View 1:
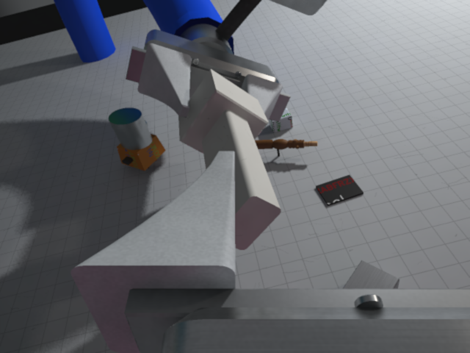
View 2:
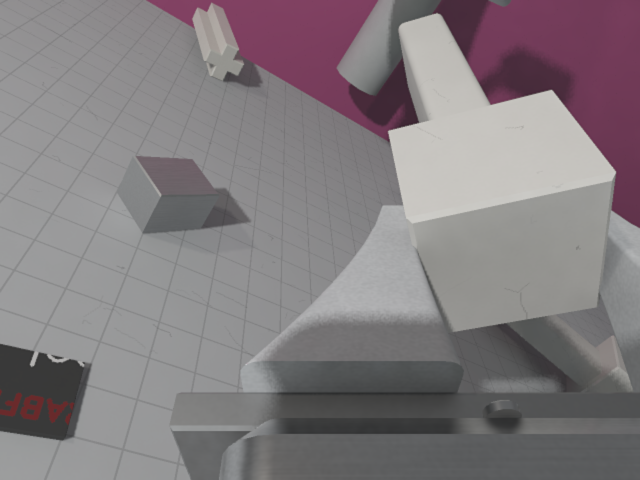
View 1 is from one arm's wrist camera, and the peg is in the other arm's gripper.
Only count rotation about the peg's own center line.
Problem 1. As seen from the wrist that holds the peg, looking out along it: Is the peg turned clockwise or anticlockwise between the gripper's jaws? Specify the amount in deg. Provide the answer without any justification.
16 deg anticlockwise

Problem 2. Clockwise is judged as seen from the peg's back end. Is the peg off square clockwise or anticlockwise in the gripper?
Anticlockwise

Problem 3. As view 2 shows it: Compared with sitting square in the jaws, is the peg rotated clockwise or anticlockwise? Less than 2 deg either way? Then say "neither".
Anticlockwise
